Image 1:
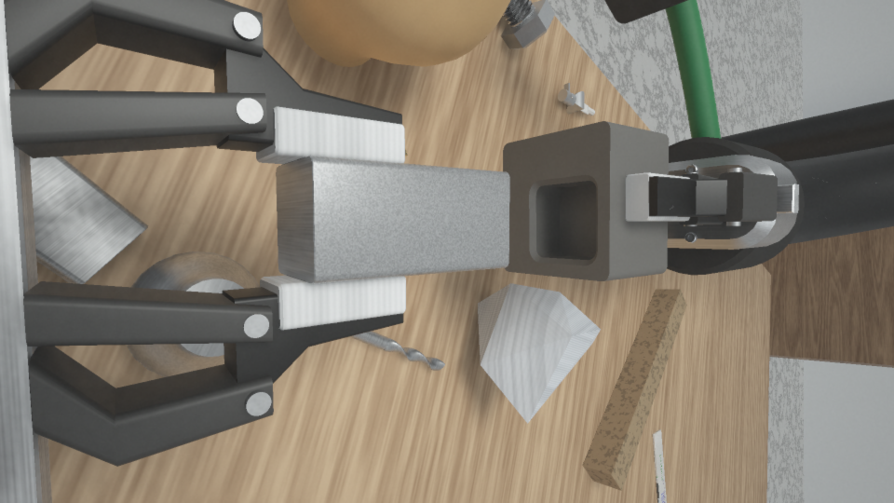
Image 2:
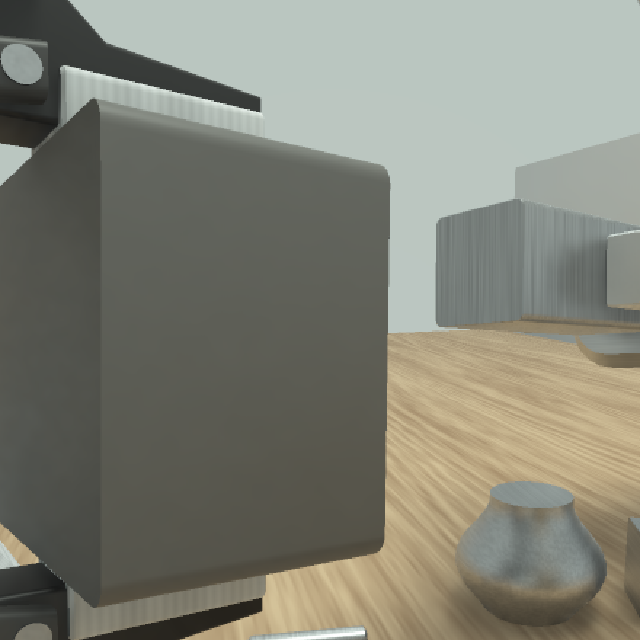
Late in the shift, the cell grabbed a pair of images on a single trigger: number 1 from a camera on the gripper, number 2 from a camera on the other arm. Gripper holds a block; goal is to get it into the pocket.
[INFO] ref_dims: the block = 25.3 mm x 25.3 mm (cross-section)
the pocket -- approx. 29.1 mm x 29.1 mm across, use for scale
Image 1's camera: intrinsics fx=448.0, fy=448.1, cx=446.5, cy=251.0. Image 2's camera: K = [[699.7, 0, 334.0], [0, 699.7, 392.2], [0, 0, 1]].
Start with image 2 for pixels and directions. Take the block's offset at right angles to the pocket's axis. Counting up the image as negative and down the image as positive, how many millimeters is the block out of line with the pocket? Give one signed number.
-15.7 mm
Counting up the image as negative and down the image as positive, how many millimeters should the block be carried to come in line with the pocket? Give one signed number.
+15.7 mm
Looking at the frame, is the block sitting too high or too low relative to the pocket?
Too high
